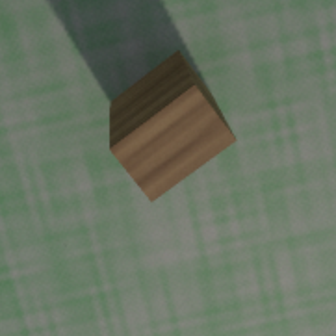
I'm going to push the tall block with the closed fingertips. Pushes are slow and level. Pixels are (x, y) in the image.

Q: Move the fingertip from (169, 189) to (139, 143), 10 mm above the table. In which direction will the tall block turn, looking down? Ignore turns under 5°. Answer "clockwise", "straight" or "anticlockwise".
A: clockwise
